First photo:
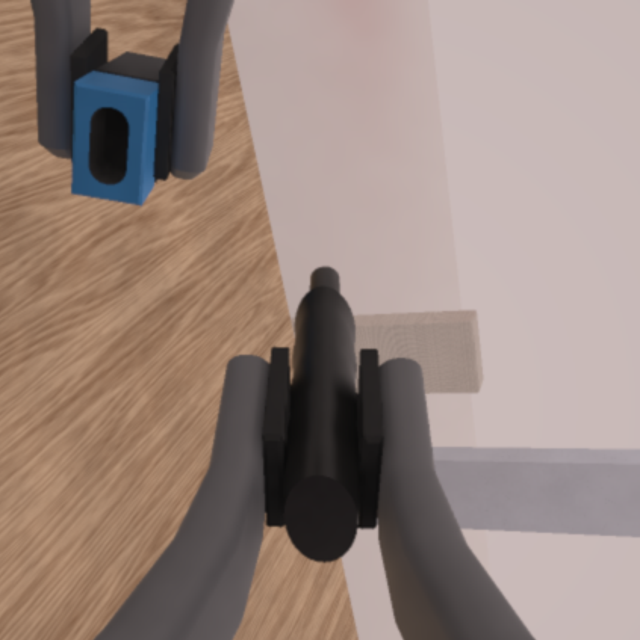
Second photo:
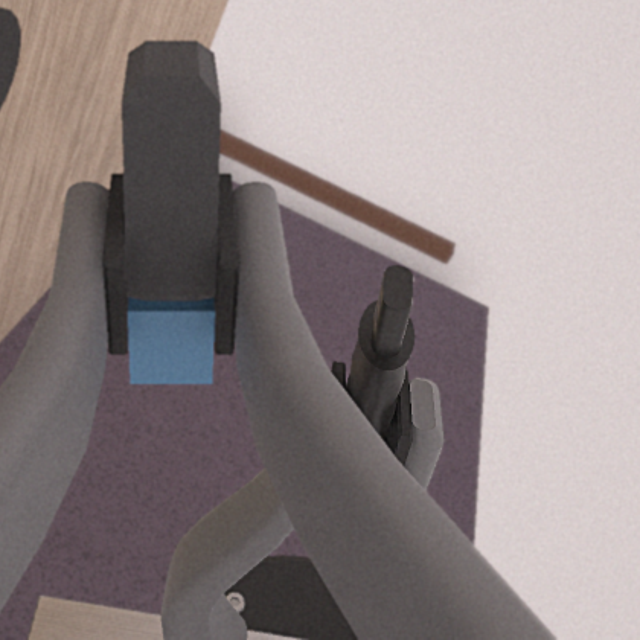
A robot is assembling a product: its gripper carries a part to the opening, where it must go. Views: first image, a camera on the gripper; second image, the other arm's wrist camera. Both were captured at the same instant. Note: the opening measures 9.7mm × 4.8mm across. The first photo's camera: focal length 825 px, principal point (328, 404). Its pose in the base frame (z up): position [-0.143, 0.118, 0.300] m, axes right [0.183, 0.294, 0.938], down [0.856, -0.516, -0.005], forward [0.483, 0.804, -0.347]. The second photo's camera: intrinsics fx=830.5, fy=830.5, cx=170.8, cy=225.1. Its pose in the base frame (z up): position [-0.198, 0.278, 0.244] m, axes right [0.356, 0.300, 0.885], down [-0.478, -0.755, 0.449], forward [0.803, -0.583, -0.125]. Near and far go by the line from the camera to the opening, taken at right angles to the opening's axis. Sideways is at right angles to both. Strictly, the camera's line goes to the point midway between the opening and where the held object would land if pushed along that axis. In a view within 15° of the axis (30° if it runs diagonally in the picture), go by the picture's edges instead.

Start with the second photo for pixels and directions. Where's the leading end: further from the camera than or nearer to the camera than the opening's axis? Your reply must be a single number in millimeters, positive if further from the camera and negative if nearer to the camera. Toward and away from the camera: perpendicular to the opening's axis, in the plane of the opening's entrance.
19.3
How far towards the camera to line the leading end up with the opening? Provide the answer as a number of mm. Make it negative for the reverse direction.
19.3
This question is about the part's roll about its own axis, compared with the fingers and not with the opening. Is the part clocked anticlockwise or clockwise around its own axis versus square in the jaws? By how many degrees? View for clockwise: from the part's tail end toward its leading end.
4° anticlockwise
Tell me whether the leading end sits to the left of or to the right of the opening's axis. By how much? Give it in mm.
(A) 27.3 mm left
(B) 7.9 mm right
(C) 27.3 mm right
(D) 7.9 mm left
C
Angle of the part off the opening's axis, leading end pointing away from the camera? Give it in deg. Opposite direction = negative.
-10
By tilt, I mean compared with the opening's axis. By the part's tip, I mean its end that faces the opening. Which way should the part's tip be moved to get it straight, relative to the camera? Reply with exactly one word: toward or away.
away
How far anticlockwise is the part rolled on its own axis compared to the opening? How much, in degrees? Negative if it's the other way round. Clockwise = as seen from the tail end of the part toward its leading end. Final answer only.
14
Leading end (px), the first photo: (326, 293)
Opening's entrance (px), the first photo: (108, 146)
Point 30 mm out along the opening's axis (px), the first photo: (41, 214)
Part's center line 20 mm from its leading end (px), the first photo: (324, 383)
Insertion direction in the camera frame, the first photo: [-0.02, -0.49, 0.87]
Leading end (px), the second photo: (398, 286)
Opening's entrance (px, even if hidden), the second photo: (171, 346)
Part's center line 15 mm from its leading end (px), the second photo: (379, 359)
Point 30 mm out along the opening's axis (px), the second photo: (171, 519)
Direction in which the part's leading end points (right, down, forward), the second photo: [0.00, -0.75, -0.66]
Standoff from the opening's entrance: 1.3 mm
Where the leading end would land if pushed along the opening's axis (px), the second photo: (399, 278)
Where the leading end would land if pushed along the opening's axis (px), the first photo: (325, 289)
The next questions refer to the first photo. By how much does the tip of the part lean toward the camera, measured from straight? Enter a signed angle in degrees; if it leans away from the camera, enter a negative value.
10°
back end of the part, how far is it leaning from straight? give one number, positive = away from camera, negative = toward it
+10°
